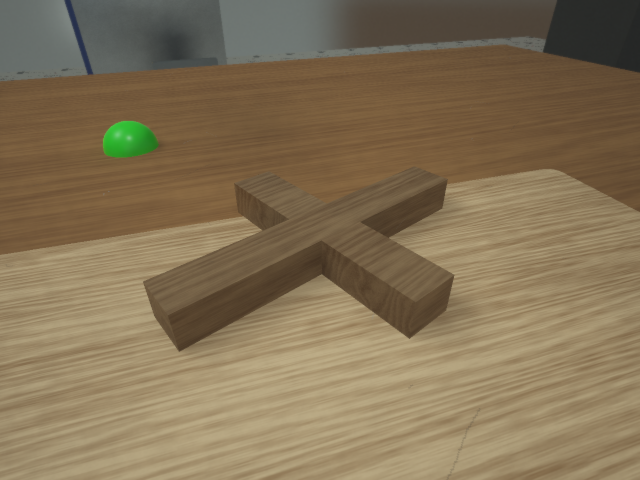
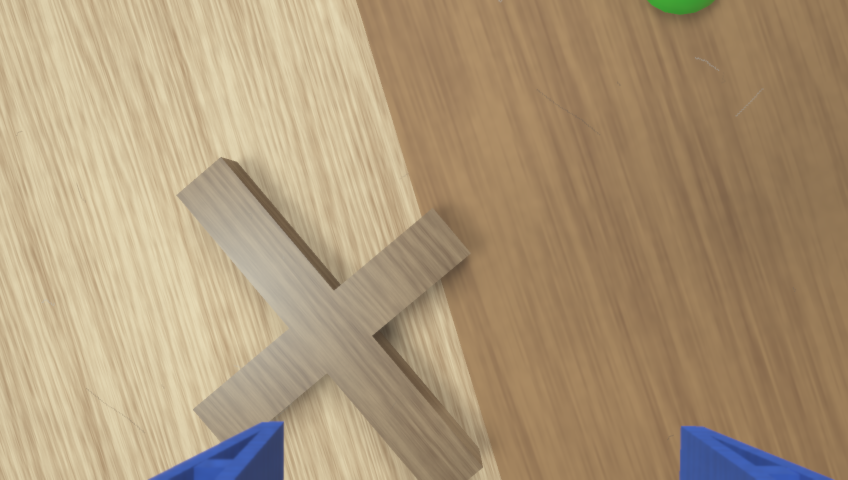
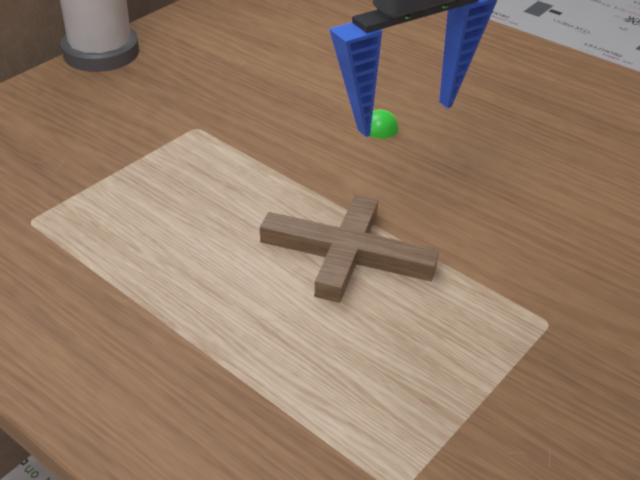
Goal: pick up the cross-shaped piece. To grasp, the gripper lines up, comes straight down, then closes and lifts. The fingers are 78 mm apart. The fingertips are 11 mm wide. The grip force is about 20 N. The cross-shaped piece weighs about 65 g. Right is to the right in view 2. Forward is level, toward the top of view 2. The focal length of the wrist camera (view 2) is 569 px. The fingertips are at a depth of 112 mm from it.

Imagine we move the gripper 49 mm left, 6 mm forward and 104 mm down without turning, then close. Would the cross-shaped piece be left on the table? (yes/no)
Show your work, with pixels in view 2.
Open fingertips: [226, 324] and [430, 325]
Their height above the table: 23 mm
Way in: clear.
Between the pads: nothing. They close 5 mm short of it.
Answer: yes

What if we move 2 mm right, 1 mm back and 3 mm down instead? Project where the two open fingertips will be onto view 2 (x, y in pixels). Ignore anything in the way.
[299, 450] and [684, 455]

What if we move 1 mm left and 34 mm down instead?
[315, 396] and [619, 399]

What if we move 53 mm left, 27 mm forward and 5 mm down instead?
[34, 309] and [412, 312]

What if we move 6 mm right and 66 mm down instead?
[356, 364] and [606, 367]
